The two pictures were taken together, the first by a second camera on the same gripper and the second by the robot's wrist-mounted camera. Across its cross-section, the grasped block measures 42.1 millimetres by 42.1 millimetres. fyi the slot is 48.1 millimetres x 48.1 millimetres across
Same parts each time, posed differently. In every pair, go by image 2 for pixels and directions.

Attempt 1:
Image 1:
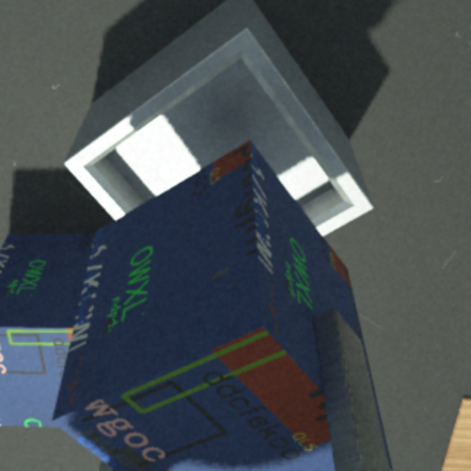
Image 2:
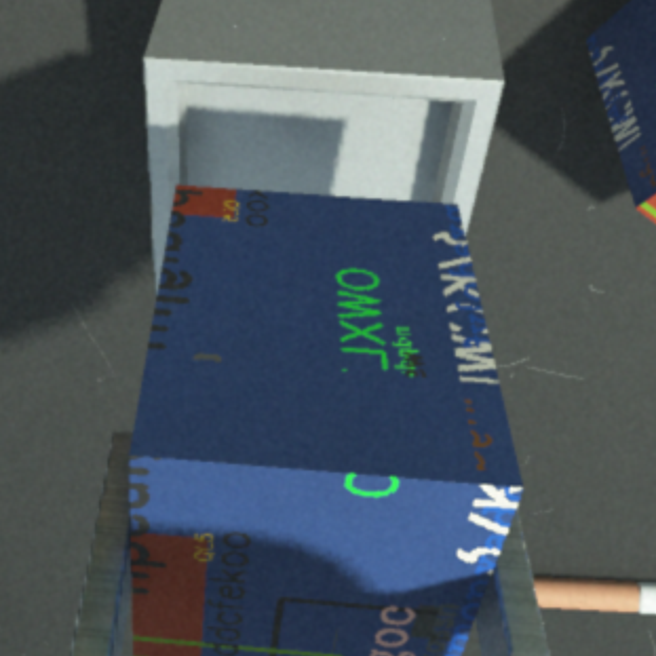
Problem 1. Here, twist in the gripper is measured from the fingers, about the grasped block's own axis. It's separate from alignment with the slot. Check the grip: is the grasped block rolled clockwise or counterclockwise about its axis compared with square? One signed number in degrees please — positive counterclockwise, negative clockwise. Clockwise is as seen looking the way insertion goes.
0.0
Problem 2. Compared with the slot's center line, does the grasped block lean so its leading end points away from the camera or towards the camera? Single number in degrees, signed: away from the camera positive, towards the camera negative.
5.4
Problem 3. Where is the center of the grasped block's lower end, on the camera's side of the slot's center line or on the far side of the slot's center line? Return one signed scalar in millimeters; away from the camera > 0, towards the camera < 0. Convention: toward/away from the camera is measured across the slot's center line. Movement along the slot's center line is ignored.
-3
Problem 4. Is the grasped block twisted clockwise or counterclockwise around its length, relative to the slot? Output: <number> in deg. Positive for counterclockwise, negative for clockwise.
-1.5
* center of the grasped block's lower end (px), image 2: (302, 301)
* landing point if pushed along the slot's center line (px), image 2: (310, 196)

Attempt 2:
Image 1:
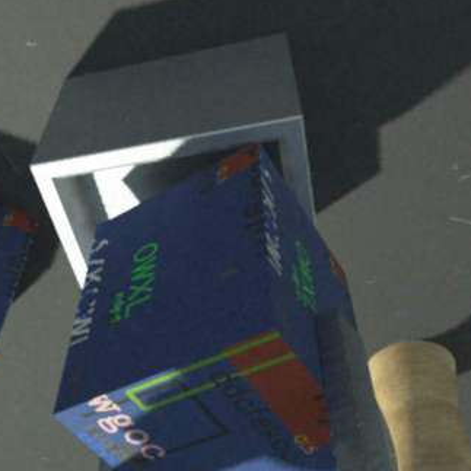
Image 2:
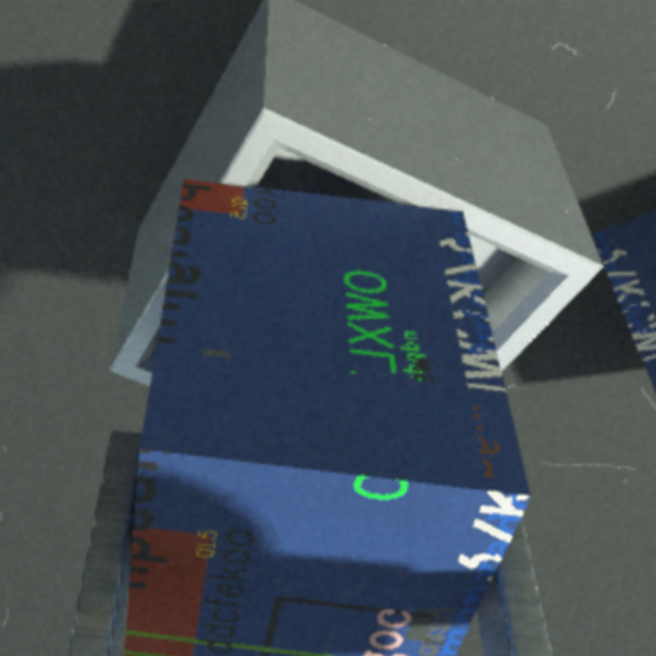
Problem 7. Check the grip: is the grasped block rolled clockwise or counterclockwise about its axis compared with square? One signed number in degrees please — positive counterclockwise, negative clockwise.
-3.2
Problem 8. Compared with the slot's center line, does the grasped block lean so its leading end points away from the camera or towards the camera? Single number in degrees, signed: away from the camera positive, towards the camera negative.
0.0
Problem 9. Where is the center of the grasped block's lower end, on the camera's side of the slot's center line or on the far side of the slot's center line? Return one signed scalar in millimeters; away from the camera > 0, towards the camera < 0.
-5
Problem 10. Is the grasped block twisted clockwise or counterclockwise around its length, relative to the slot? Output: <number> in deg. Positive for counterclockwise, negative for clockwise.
20.3
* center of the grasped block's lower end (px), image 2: (301, 301)
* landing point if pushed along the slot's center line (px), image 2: (301, 301)

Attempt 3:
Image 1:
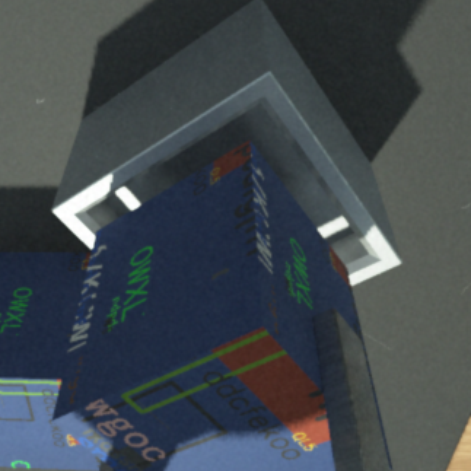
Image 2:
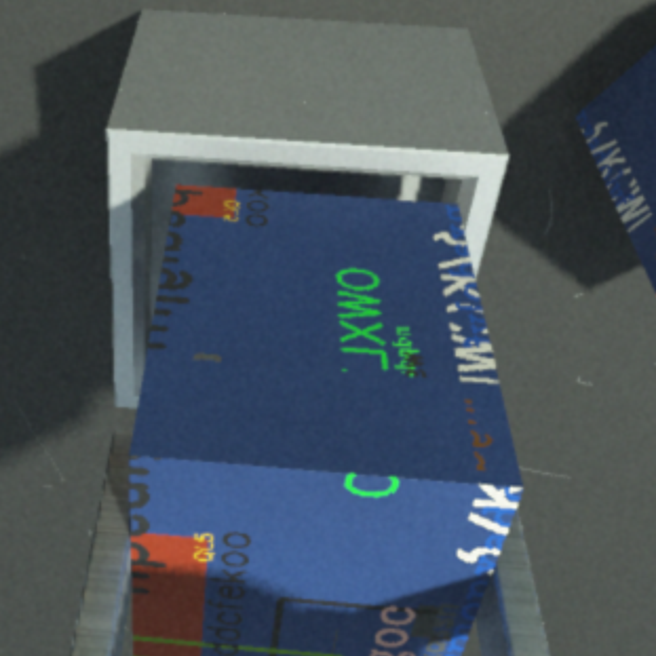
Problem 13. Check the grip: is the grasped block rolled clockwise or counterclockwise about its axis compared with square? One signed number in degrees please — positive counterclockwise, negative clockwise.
0.0
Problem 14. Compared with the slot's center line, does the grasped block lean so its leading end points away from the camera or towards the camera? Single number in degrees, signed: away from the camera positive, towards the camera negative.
0.0
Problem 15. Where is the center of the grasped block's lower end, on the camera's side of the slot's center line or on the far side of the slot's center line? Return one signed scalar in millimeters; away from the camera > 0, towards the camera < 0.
-1
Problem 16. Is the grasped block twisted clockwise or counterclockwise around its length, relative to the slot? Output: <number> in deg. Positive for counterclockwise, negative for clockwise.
0.0
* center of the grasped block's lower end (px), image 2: (302, 301)
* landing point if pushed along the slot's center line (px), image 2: (302, 294)
